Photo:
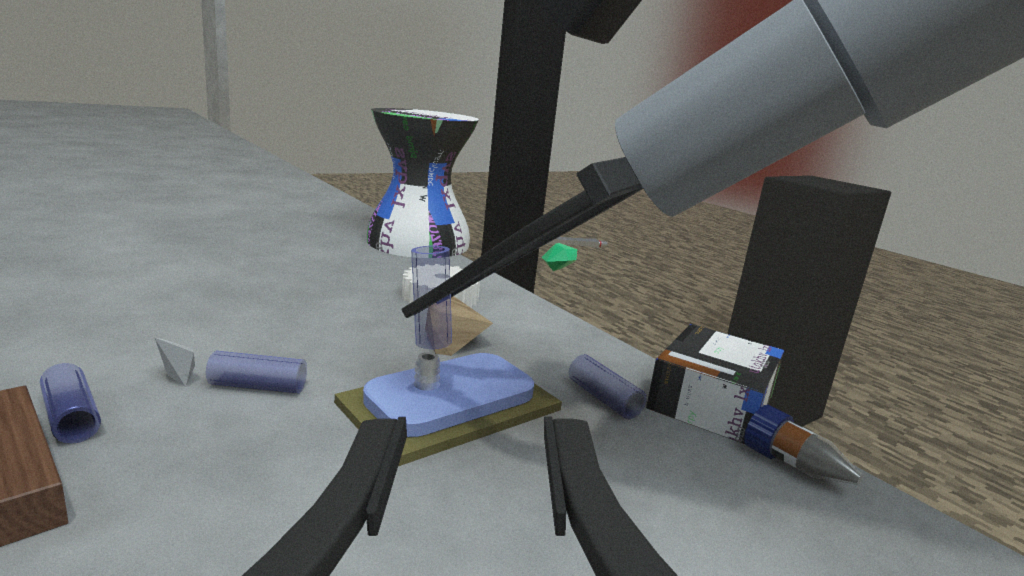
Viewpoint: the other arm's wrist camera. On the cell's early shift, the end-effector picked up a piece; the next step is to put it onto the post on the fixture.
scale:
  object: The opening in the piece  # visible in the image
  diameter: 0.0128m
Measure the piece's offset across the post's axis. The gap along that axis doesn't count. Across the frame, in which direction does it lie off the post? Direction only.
right
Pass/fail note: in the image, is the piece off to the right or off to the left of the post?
Off to the right
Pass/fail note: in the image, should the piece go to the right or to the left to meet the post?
To the left
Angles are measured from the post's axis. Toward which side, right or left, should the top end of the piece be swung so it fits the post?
right
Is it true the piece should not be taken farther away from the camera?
No
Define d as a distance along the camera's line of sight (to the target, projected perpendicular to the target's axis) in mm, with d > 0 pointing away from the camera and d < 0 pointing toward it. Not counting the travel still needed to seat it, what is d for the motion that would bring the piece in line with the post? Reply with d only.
10
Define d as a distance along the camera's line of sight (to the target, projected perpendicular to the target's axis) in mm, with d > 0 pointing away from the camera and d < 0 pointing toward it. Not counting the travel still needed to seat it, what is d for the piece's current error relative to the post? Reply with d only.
-10
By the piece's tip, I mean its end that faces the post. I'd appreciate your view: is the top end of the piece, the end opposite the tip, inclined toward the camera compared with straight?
No
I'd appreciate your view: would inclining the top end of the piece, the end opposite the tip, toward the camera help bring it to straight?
Yes
